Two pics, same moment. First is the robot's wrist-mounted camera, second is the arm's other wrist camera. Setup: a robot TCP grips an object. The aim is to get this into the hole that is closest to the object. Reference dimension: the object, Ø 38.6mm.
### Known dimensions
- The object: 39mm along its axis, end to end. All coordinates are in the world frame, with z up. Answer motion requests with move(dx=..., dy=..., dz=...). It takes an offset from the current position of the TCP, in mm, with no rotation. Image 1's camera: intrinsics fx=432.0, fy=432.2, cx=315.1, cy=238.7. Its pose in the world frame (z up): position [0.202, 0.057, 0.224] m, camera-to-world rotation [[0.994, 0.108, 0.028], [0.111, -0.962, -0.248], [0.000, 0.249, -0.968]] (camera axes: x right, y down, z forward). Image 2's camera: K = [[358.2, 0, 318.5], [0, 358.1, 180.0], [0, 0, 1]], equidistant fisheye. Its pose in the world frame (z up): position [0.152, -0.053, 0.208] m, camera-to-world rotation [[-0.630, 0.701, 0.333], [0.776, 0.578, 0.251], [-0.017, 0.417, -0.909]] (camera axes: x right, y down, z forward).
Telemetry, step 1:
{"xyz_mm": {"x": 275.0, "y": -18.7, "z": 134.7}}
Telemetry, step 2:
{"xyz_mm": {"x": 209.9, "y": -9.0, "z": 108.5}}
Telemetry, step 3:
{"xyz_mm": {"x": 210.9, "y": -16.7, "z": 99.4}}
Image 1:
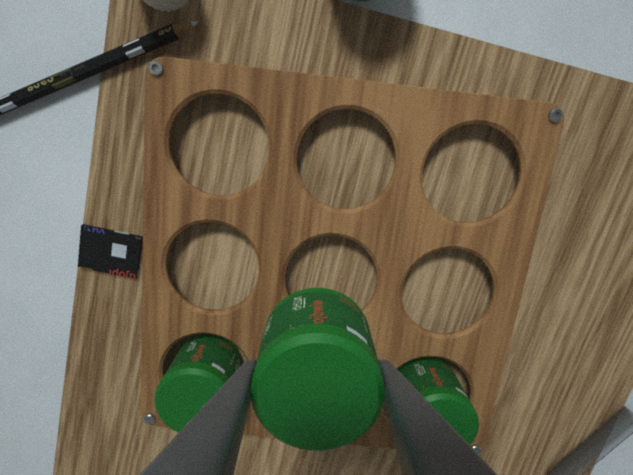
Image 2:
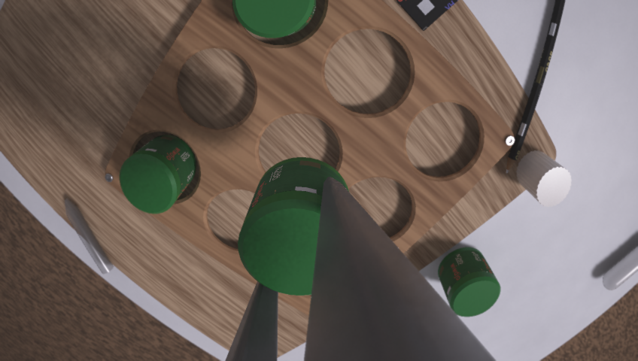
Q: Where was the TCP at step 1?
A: {"x": 275.0, "y": -18.7, "z": 134.7}
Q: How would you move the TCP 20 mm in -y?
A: move(dx=0.0, dy=-20.0, dz=0.0)
